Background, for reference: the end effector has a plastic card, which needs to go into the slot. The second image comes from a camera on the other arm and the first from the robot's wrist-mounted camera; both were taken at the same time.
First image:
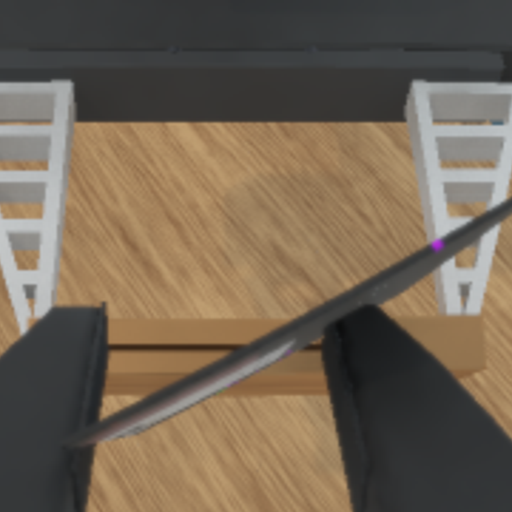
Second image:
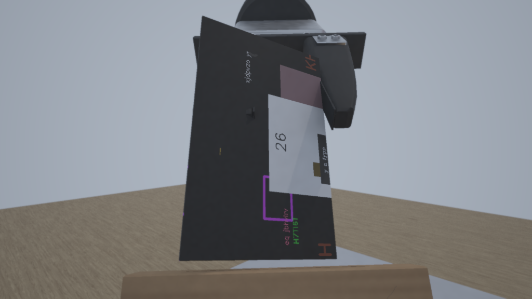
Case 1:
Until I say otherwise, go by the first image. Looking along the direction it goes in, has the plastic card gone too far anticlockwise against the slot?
Yes
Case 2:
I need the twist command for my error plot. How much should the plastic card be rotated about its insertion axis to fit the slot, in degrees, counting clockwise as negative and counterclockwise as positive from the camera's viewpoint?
-28°
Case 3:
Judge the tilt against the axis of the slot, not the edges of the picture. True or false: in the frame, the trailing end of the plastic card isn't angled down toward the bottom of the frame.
False
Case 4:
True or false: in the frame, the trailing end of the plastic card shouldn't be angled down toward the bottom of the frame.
True
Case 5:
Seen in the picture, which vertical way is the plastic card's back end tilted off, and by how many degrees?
Down, 3°
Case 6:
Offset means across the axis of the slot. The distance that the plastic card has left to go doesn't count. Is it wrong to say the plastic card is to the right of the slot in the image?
No
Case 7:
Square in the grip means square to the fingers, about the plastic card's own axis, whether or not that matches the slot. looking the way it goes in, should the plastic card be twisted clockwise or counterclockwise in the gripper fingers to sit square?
clockwise
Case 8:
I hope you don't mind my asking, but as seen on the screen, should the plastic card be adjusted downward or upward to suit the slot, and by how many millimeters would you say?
Upward, 3 mm
